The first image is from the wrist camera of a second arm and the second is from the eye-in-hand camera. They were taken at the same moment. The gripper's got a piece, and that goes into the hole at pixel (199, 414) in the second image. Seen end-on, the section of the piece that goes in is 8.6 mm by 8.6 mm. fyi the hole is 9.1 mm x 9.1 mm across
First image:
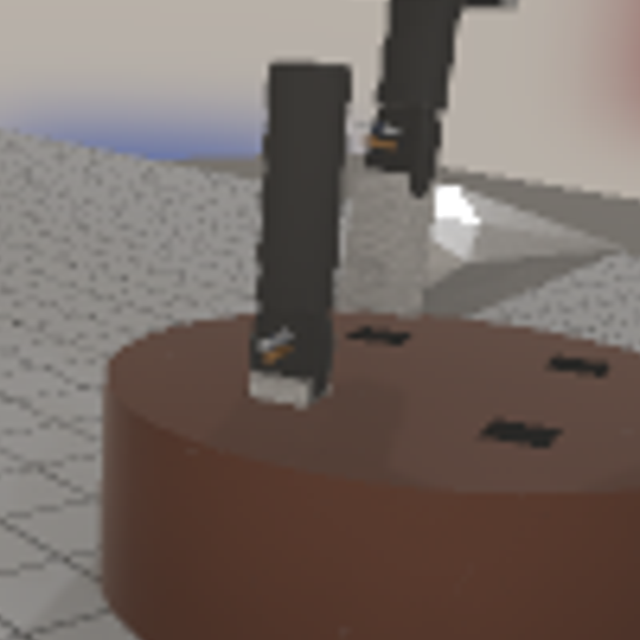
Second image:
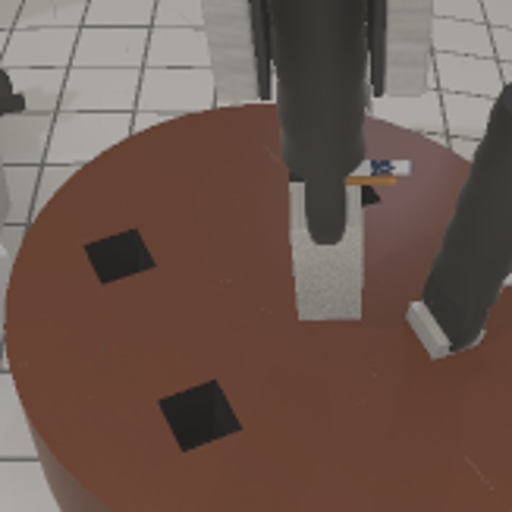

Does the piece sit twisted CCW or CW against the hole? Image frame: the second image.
It sits twisted 25.5° CW.
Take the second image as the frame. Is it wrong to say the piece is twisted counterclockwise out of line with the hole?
Yes
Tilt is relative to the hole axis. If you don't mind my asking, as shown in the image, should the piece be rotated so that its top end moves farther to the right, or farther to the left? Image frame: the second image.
Its top end should move 9.2° farther to the right.
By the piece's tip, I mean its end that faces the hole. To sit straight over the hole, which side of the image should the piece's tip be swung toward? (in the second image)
Left
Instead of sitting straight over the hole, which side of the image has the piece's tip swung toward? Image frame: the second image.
Right
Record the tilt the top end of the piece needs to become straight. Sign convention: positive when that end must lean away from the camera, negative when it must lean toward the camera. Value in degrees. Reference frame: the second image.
4.1°
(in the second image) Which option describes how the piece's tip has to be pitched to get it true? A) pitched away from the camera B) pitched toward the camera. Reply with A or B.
B
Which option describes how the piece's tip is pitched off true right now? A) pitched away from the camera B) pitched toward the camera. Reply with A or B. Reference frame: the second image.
A
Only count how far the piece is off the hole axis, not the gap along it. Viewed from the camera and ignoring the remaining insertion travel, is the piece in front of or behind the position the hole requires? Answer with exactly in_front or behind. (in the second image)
behind
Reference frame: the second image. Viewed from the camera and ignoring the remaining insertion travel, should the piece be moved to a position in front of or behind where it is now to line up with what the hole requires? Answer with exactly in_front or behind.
in_front
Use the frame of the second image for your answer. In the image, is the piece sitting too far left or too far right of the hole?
Right
